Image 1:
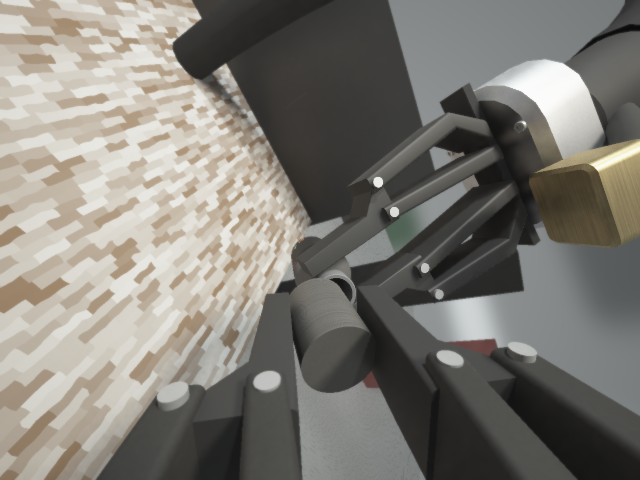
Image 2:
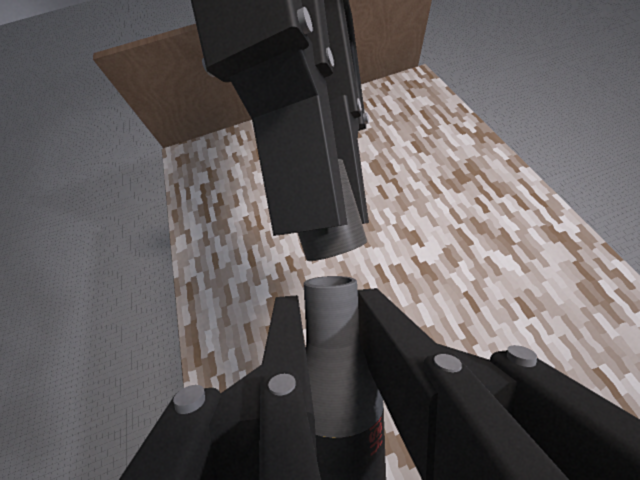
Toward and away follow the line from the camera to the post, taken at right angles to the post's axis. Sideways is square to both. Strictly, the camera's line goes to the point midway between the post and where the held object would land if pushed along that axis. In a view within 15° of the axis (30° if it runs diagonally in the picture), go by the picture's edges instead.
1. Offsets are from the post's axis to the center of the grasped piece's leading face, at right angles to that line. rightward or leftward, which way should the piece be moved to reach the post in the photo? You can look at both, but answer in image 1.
rightward
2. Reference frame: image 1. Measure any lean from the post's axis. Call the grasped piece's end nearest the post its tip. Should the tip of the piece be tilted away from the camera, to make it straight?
Yes
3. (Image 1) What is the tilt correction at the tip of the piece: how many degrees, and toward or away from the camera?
15° away from the camera
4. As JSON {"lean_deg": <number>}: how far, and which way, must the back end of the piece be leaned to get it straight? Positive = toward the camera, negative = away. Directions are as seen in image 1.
{"lean_deg": 15}
